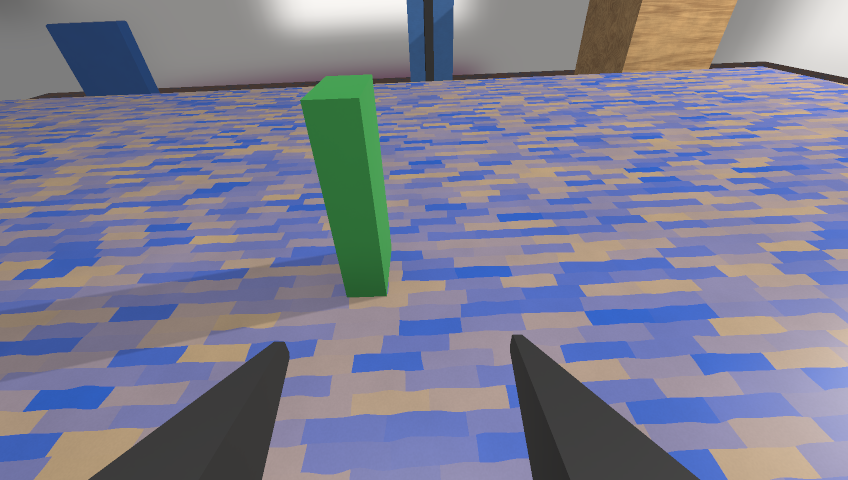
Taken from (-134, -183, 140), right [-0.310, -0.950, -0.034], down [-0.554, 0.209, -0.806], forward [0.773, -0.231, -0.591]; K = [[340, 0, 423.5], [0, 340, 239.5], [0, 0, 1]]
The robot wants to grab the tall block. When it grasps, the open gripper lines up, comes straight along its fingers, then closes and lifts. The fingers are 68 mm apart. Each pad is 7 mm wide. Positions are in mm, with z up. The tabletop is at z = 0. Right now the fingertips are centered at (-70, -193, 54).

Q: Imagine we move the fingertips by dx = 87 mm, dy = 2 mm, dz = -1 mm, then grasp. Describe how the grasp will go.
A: It's held firmly, and lifts cleanly.
